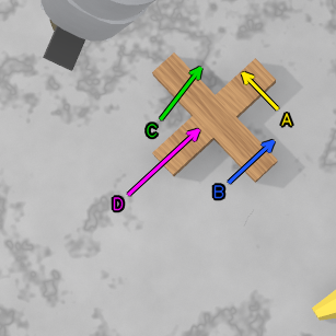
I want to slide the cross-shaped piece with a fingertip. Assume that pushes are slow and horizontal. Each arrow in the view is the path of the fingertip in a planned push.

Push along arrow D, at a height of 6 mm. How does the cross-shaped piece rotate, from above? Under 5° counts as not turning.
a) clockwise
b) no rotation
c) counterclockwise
b
